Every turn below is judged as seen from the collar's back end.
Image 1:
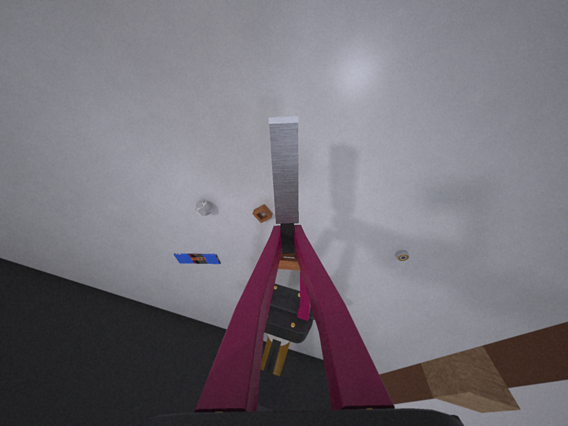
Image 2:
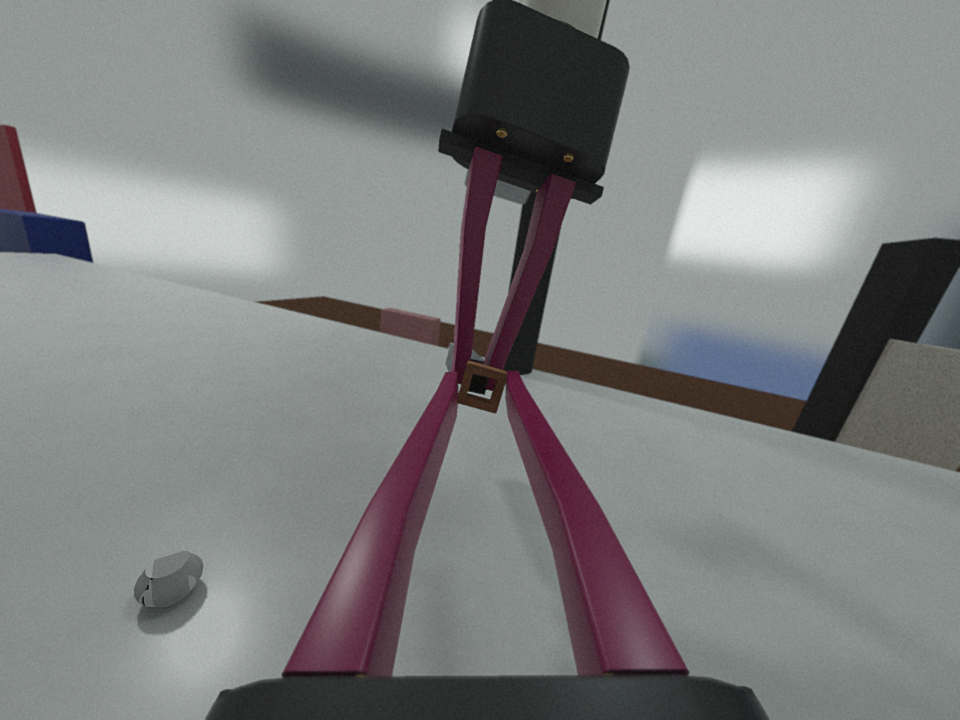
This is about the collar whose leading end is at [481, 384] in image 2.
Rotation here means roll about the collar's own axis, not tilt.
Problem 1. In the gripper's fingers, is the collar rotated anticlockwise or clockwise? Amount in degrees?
Clockwise, 16°
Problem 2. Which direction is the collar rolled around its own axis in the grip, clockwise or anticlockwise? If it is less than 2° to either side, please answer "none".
Clockwise
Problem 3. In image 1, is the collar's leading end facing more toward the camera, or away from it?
Toward
